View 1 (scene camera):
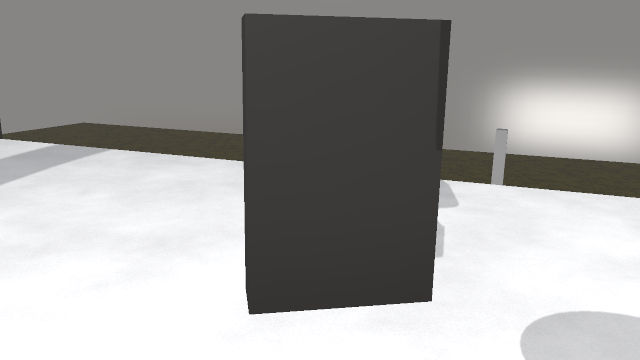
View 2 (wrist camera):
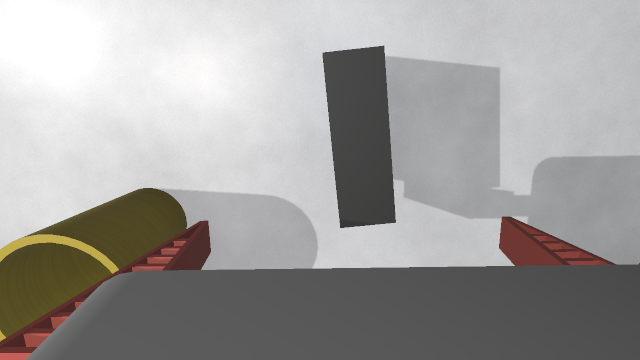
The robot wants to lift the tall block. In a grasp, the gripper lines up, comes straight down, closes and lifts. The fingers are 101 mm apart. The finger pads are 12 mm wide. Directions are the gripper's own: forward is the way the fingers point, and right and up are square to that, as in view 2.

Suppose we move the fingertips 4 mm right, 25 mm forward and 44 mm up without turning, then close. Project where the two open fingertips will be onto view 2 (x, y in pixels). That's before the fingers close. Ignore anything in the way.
[228, 101] and [495, 97]

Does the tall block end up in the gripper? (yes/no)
yes
